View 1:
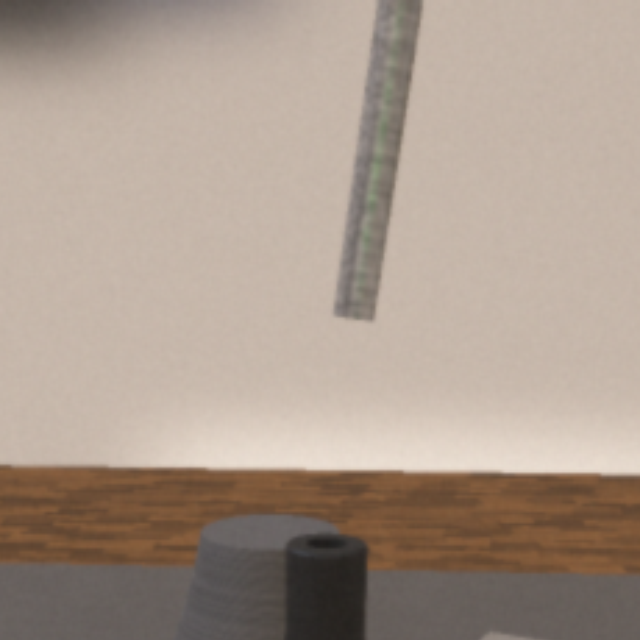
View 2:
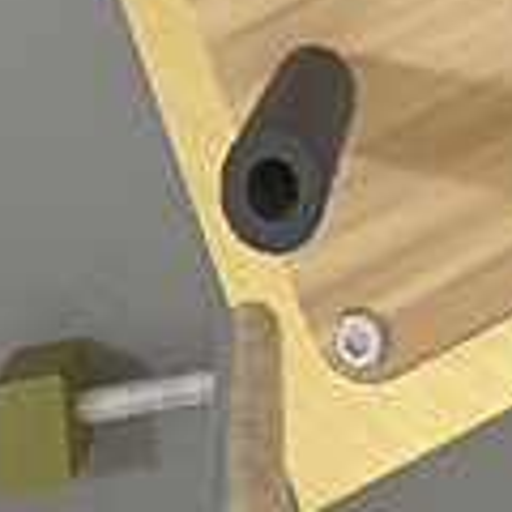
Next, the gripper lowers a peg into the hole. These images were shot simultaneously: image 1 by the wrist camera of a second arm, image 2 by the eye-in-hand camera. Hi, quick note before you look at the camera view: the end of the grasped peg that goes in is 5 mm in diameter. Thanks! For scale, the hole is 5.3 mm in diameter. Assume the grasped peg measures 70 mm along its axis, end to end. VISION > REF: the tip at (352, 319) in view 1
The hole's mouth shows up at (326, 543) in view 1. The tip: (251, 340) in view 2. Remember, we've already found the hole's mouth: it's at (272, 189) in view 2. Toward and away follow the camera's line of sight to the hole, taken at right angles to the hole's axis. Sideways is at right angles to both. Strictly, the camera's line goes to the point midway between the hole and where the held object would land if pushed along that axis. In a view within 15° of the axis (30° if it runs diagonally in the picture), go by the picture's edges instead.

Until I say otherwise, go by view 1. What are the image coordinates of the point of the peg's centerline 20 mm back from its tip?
(380, 136)
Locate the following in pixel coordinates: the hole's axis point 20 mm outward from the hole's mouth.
(329, 384)
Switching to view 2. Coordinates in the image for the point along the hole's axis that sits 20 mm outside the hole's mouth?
(238, 268)
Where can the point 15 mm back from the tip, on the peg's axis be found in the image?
(248, 425)
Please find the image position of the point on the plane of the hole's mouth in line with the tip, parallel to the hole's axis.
(296, 215)
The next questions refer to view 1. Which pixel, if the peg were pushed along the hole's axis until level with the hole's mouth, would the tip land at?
(347, 546)
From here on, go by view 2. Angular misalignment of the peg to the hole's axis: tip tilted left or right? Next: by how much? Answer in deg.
6 degrees left
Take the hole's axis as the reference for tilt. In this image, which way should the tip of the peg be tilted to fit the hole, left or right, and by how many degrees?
Right, 6 degrees
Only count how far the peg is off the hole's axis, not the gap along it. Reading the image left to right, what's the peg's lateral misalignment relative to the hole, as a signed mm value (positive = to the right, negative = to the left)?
+3.0 mm
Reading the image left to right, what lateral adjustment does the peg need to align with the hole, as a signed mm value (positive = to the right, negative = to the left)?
-3.0 mm
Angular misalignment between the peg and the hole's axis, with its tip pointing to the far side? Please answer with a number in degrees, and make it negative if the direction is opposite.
6
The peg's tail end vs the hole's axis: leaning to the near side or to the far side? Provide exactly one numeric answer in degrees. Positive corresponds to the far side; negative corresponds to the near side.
-6
